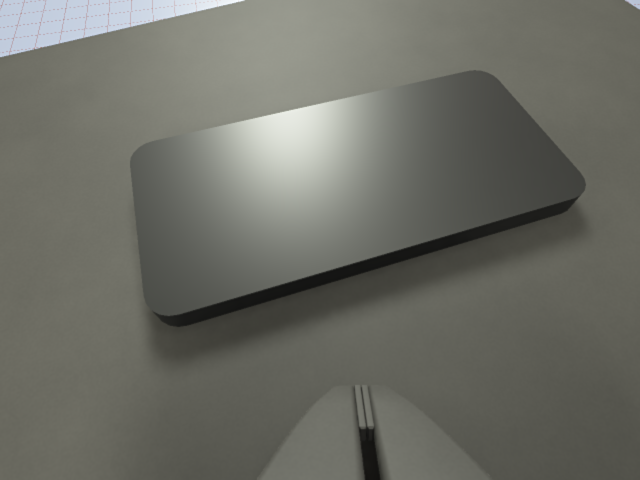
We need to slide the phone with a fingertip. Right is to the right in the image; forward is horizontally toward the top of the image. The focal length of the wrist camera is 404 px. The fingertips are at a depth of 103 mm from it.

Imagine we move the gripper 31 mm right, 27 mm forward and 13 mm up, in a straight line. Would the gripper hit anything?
No.
